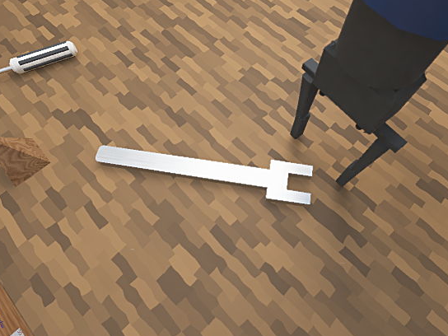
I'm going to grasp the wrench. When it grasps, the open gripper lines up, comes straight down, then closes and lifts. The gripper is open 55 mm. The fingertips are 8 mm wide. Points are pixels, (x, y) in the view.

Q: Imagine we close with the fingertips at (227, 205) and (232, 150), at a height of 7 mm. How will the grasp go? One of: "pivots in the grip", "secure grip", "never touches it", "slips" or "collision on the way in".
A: secure grip
